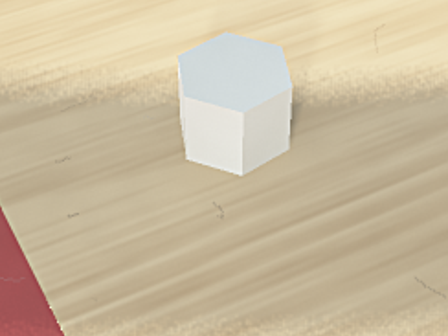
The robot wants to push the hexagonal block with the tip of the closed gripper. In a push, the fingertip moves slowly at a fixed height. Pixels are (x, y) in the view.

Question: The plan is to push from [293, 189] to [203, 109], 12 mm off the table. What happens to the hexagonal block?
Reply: It slides, and turns clockwise by about 35° (seen from above).
